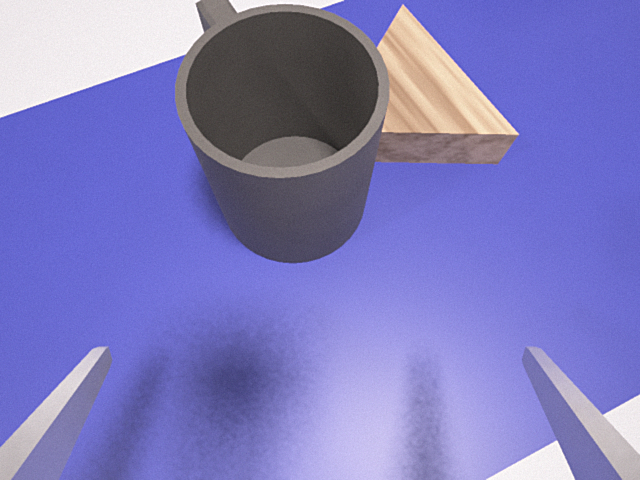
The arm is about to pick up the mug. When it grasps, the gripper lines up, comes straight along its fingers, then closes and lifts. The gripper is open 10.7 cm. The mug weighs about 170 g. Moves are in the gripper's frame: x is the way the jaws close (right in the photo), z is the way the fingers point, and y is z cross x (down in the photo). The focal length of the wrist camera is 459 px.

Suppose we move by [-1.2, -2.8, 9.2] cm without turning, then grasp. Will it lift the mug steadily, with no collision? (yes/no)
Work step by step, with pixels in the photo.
Open fingertips: [156, 143] and [419, 143]
Their height above the table: 3.9 cm
Way in: clear.
The fingers overlap it by 5.2 cm from their tips.
Width at the pads: 6.8 cm
Once gripped, the pads press on it head-on.
Weight: about 170 g
Center of mass: [282, 146]
The pads can hold that.
Answer: yes
